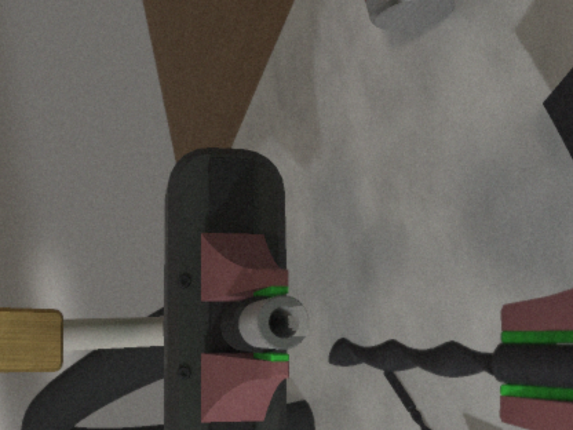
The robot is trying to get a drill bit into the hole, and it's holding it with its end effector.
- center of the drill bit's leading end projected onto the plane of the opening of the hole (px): (334, 351)
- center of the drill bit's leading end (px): (335, 351)
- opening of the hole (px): (284, 322)
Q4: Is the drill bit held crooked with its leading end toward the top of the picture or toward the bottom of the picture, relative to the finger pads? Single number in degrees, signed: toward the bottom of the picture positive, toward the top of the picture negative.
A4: -1
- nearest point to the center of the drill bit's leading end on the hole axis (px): (284, 322)
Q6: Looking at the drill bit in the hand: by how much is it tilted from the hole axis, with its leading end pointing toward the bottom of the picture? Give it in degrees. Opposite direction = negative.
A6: -1
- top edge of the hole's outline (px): (284, 306)
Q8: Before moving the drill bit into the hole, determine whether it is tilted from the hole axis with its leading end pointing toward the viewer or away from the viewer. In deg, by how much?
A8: toward, 16°
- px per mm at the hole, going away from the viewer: 4.3
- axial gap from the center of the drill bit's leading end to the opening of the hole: 0.7 mm
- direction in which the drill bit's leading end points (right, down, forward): [-0.37, 0.00, 0.93]
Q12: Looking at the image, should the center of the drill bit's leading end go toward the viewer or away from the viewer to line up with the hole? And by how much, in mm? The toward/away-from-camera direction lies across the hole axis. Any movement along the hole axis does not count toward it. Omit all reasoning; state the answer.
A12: toward, 12.3 mm
